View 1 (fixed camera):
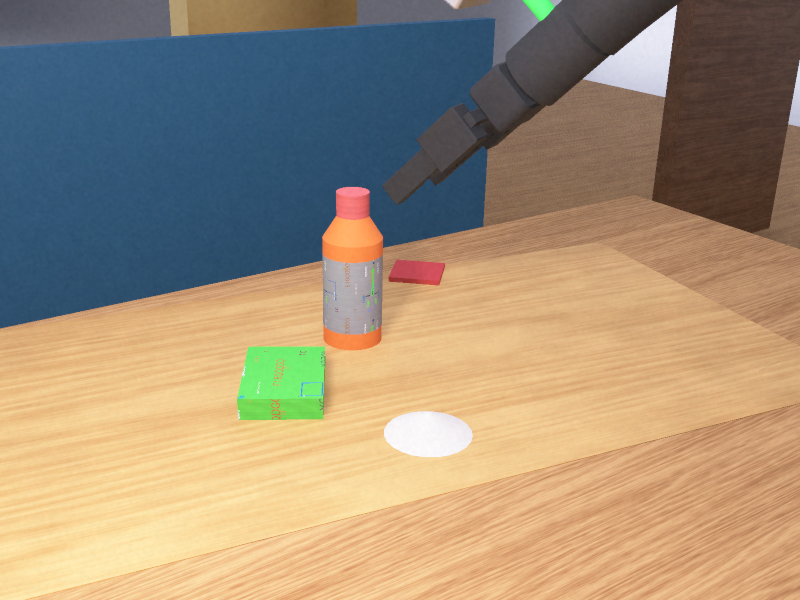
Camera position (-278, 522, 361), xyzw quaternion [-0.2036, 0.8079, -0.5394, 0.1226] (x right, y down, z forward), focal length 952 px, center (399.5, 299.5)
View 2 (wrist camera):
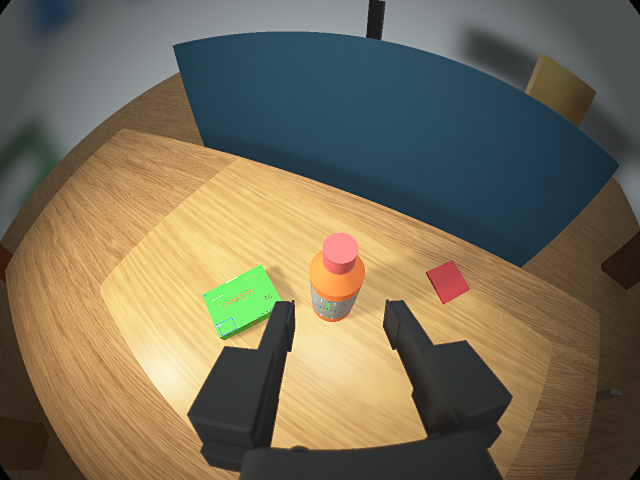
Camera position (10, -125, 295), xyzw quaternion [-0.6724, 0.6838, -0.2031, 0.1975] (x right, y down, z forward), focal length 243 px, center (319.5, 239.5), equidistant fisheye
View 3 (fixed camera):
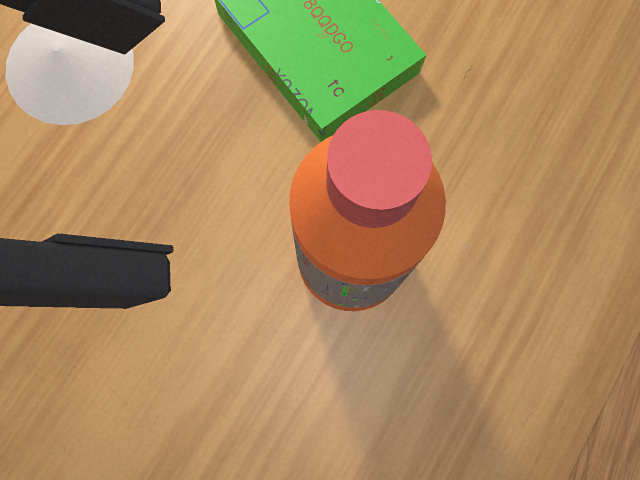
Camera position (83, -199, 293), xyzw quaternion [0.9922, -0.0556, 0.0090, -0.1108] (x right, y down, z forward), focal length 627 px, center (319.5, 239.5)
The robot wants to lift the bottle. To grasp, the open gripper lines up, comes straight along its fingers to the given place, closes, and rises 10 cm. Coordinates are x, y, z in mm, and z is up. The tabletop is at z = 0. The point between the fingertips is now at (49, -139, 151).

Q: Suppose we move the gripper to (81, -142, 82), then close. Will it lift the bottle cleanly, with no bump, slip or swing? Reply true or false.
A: false

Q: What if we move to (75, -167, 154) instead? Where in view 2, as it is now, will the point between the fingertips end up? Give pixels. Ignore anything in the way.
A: (381, 272)

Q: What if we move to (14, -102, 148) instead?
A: (278, 371)
